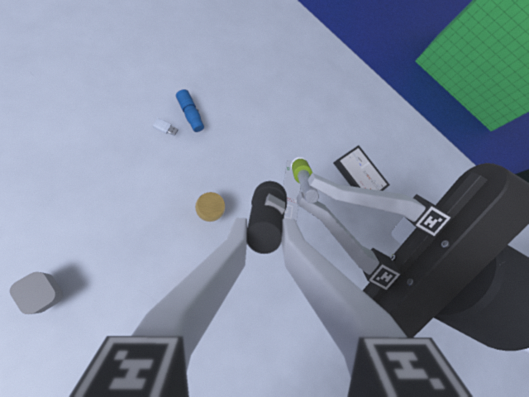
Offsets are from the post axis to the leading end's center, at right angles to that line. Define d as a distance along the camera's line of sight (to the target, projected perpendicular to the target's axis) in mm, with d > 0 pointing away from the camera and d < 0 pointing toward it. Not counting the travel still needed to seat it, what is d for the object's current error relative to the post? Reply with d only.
-6.6

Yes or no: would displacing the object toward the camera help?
No

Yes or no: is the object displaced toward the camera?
Yes

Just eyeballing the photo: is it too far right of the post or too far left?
It's too far left.

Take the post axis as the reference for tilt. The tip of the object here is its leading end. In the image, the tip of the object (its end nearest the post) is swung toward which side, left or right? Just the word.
right

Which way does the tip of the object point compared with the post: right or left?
Right
